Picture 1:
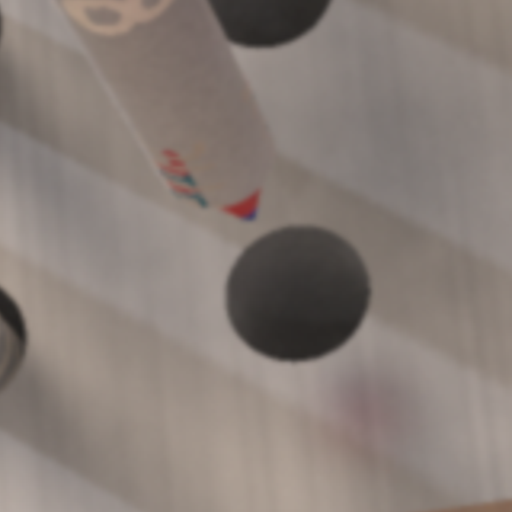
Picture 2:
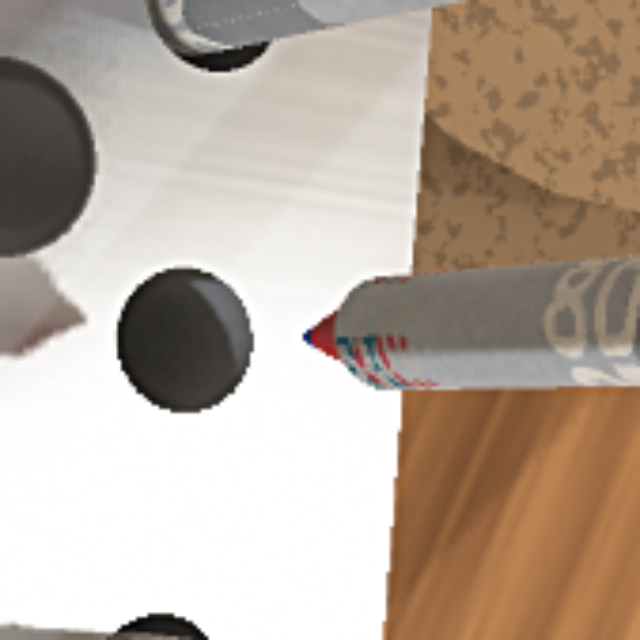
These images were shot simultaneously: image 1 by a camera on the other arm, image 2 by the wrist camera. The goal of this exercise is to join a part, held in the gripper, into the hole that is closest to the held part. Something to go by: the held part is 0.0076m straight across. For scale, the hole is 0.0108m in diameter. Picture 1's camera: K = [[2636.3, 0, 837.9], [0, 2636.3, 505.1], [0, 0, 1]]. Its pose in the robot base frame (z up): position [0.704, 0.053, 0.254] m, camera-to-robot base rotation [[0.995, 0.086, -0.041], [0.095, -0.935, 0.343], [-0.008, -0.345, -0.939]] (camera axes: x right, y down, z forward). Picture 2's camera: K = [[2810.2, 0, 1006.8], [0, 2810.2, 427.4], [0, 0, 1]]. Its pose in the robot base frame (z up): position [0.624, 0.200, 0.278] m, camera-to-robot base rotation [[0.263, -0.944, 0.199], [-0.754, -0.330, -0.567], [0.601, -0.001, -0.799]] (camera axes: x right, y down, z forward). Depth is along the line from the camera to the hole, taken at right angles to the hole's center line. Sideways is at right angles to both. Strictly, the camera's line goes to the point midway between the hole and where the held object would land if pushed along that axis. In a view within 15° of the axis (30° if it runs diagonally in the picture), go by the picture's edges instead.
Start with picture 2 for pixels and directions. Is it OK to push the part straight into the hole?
Yes. It's lined up and straight, so guide it straight in.
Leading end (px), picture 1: [249, 216]
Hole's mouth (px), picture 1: [297, 293]
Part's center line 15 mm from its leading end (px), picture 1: [200, 126]
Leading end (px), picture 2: [307, 337]
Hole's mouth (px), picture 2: [185, 340]
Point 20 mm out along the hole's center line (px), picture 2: [317, 335]
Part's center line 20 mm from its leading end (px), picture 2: [458, 329]
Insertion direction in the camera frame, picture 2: [-0.67, -0.01, 0.74]
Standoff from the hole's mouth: 17.1 mm
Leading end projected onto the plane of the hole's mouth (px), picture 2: [194, 341]
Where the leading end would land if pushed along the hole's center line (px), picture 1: [298, 302]
